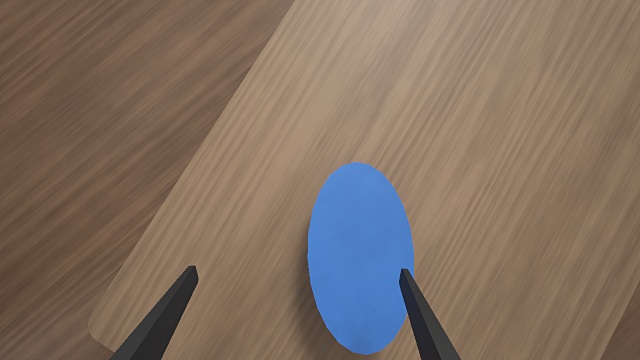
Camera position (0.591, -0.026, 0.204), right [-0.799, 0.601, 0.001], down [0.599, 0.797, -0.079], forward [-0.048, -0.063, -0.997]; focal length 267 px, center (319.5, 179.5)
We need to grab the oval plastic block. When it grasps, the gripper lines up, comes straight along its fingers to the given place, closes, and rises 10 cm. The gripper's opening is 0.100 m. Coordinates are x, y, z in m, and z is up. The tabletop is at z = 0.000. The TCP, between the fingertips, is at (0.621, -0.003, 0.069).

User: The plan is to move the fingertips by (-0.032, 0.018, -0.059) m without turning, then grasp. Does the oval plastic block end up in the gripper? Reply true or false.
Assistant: true

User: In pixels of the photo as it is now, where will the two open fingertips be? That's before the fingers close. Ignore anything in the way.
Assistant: (285, 243) and (425, 244)

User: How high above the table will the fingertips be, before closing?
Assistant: 0.010 m

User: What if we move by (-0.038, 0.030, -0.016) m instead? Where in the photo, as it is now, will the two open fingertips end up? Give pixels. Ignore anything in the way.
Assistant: (296, 266) and (477, 268)

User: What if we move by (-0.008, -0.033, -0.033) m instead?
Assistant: (201, 206) and (362, 208)

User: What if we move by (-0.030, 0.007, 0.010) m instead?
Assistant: (249, 250) and (468, 253)

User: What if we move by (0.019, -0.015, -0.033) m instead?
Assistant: (182, 257) and (344, 259)

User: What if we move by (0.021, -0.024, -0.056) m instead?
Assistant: (189, 242) and (331, 243)

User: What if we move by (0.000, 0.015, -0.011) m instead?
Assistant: (222, 289) and (410, 291)
